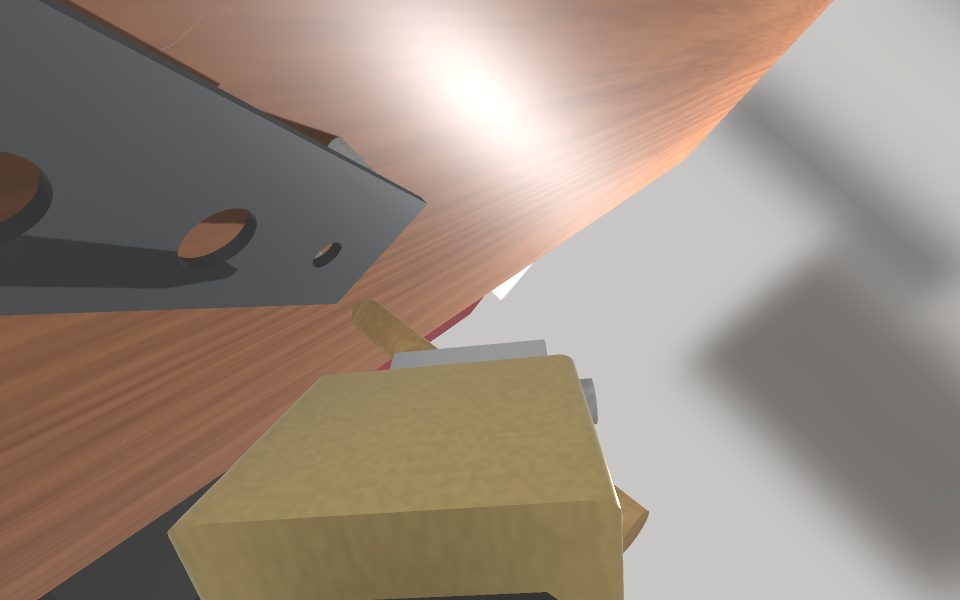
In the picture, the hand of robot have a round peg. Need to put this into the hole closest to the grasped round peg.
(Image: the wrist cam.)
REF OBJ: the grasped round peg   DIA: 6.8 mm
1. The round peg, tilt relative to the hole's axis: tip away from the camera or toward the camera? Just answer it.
Away

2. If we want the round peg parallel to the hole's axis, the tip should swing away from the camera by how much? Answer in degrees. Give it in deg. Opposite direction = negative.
-29.4

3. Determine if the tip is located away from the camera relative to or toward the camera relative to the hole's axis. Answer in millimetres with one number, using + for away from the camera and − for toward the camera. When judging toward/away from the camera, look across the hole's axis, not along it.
2.1

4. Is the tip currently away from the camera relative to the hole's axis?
Yes

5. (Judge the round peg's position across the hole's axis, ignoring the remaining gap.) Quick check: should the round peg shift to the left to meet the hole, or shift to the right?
It should shift to the right.

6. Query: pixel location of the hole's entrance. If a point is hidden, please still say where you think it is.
(327, 255)

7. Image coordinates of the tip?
(356, 306)

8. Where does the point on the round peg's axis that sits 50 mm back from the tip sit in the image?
(535, 452)

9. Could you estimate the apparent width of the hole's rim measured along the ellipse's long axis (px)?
35 px

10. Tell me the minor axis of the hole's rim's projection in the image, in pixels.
15 px

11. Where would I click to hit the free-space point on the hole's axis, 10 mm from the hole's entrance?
(358, 289)

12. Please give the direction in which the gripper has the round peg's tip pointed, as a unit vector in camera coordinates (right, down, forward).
[-0.68, -0.43, 0.59]

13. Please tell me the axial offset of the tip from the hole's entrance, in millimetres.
11.8 mm

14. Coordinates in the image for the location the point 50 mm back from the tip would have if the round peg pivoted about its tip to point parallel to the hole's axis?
(524, 491)

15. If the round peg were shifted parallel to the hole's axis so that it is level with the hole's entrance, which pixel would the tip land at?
(320, 266)
